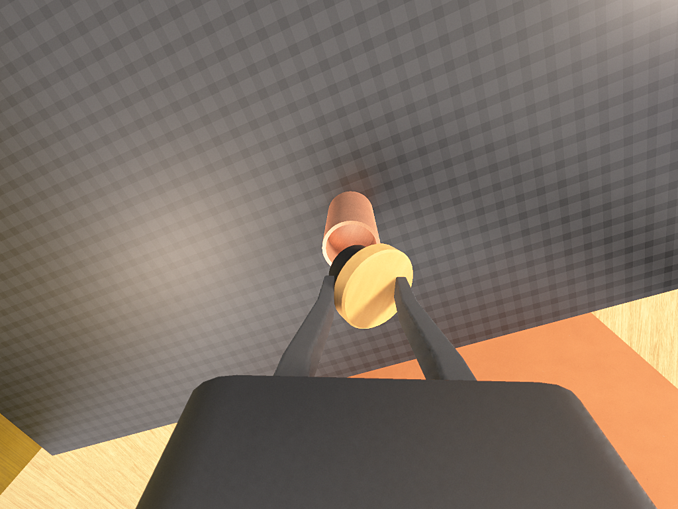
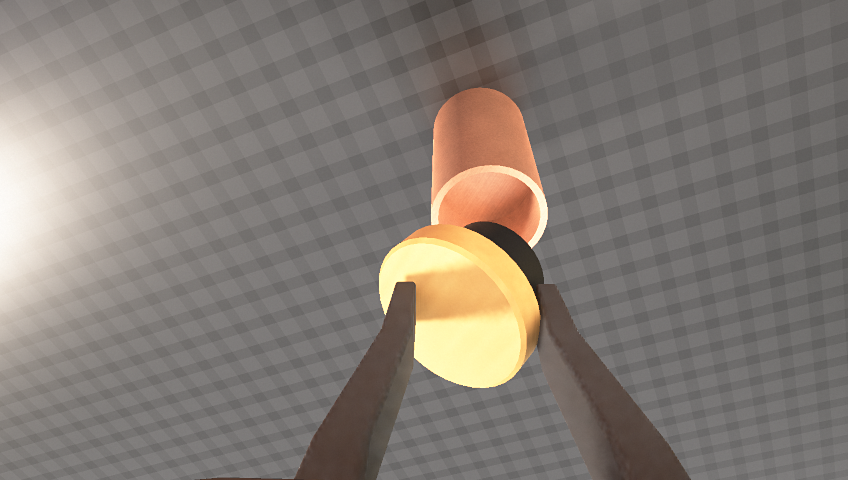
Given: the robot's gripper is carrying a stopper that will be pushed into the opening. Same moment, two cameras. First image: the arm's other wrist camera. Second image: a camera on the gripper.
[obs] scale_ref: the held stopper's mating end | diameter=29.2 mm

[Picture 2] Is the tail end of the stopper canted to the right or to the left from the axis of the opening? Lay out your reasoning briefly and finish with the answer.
Leading end at x=495, y=269
20 mm back along its center line: x=454, y=309
If it were straight, that would be at x=501, y=319
The difference has a component of 45.5 px to the left
At about 4.25 px/mm, that's 45.5 / 4.25 = 10.7 mm
Its tail end leans asin(10.7 / 20) = 32° that way, so its leading end points to the right
=> left
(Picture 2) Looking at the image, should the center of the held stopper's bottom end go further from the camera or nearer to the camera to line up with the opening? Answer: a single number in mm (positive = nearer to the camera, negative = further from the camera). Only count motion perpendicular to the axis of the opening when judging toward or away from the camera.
0.0
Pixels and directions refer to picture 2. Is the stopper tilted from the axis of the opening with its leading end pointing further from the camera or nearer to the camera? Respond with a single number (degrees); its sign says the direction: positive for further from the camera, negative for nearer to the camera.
+6
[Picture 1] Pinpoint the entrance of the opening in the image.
x=351, y=248
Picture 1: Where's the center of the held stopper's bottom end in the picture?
x=351, y=269
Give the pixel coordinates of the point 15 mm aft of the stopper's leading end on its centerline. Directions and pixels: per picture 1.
x=369, y=282
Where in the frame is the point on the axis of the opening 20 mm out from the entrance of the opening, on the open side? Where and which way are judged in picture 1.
x=351, y=264
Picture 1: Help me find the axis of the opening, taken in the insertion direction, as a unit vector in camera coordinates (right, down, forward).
[0.02, -0.44, 0.90]
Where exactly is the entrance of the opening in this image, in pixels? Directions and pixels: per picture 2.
x=489, y=217
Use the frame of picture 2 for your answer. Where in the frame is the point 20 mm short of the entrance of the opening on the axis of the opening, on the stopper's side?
x=493, y=256
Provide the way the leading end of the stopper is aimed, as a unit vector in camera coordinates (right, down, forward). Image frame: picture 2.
[0.56, -0.44, 0.70]
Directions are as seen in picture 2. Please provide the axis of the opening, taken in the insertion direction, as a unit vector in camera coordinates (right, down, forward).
[0.03, -0.54, 0.84]
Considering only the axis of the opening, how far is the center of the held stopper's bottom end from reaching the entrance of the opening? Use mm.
26.0 mm
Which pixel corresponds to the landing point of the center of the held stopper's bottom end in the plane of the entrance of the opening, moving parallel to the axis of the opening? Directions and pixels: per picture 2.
x=489, y=217
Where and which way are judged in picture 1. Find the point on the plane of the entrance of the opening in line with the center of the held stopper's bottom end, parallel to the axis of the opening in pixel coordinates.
x=351, y=248
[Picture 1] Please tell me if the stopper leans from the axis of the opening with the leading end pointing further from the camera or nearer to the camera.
nearer
